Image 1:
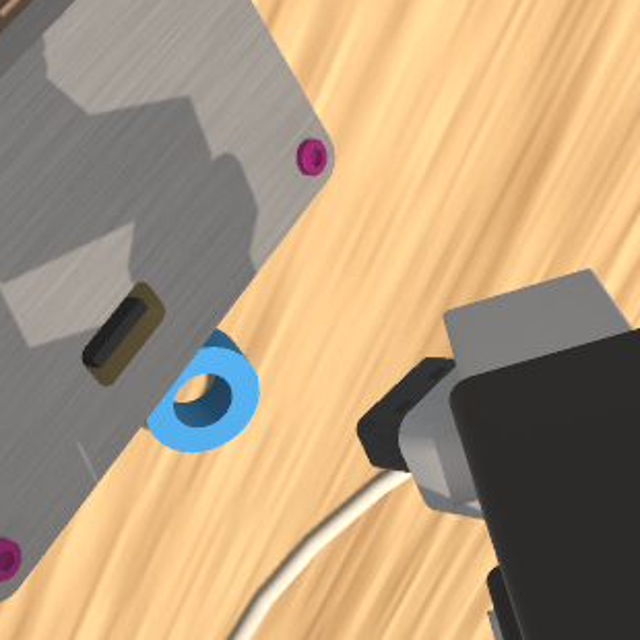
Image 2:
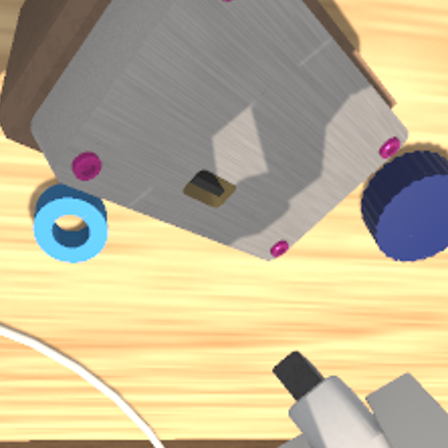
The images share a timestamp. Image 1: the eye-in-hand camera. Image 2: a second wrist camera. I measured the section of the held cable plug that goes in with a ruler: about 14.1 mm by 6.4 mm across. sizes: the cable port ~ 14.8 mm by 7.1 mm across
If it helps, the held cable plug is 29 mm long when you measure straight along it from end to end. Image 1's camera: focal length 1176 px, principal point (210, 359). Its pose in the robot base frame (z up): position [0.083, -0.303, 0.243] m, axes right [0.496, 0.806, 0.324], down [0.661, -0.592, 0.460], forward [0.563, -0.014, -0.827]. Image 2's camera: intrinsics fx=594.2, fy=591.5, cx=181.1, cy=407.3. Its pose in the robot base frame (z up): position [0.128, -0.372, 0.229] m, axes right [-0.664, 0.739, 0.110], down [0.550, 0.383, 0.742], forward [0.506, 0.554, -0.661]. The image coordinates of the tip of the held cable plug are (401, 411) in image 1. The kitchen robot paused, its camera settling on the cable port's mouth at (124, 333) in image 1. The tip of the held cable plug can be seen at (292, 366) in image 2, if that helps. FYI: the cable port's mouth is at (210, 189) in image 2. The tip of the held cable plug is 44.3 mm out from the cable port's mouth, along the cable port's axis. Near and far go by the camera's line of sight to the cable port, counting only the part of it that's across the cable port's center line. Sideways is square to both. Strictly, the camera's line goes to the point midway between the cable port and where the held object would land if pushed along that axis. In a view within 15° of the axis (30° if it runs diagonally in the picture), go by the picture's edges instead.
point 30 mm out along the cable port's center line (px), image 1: (283, 361)
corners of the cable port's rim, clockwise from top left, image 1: (142, 276), (169, 312), (106, 392), (77, 357)
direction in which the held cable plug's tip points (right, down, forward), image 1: [-0.60, -0.04, 0.80]
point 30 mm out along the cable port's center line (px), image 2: (277, 293)
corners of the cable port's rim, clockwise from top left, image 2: (202, 167), (239, 187), (217, 209), (179, 192)
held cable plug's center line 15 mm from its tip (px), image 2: (338, 422)
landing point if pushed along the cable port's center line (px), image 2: (193, 208)
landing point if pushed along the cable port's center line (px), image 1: (147, 361)
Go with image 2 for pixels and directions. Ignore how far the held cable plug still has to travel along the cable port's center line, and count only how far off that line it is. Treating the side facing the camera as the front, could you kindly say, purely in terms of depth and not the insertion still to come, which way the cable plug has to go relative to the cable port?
Toward the front
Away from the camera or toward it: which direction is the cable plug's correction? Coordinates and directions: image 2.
Toward the camera.
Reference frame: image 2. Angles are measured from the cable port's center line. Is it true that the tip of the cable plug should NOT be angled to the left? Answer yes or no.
yes
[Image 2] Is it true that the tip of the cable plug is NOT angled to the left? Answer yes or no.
no
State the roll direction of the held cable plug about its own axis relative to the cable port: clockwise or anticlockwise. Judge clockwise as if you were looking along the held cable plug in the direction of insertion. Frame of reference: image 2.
clockwise
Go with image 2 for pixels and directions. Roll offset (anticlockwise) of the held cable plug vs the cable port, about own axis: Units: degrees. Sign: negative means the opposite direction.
-14
